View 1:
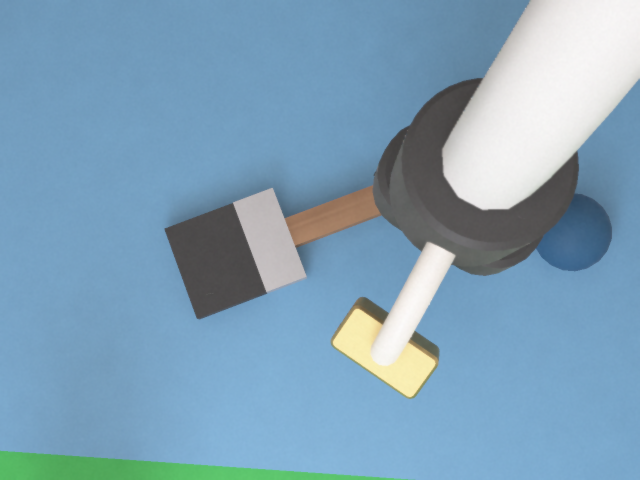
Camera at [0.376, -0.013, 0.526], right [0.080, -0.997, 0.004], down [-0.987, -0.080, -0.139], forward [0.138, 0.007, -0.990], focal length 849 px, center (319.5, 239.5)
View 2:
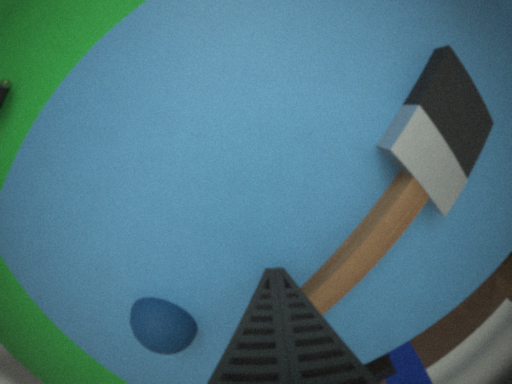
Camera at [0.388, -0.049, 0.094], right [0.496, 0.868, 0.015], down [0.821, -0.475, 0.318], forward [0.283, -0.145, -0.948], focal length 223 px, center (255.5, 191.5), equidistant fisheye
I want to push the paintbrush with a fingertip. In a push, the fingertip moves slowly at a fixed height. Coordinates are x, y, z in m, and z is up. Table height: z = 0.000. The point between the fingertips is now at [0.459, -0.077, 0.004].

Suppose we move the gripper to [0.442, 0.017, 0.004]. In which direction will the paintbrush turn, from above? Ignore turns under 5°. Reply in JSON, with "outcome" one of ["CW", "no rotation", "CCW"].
{"outcome": "no rotation"}
